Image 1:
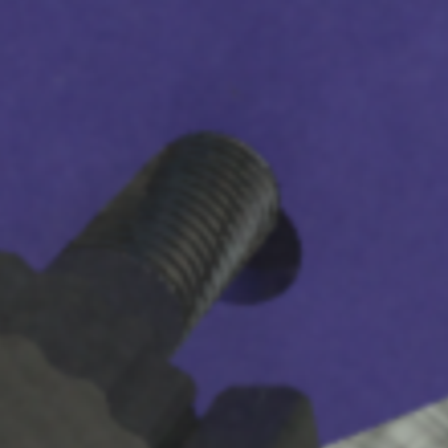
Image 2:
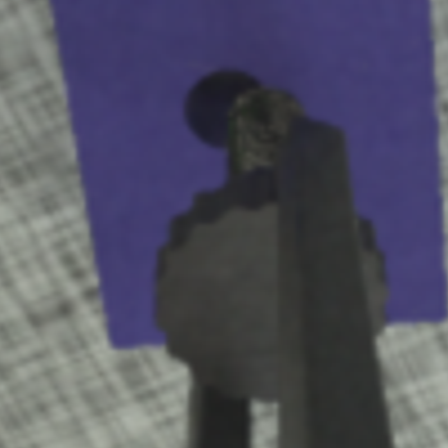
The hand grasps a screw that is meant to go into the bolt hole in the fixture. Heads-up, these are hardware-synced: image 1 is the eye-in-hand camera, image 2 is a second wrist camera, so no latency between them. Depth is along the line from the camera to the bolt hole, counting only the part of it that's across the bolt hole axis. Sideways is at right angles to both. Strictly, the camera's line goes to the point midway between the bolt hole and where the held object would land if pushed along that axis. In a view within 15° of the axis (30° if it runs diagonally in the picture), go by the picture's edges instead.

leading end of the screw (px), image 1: (218, 187)
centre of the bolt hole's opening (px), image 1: (232, 244)
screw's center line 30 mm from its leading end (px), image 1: (52, 379)
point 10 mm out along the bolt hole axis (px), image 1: (187, 302)
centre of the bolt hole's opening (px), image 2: (228, 110)
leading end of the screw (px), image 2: (267, 121)
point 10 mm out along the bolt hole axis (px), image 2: (227, 147)
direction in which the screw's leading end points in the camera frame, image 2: [0.01, -0.51, 0.86]
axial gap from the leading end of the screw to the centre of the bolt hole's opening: 0.0001 m
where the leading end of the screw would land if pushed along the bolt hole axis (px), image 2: (267, 120)
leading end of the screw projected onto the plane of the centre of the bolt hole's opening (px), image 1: (219, 186)

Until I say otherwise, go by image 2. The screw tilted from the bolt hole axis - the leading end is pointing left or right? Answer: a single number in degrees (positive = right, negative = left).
0

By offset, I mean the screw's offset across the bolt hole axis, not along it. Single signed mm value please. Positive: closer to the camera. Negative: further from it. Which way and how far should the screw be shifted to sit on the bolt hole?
1.4

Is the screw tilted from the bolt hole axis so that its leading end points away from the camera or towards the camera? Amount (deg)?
0°
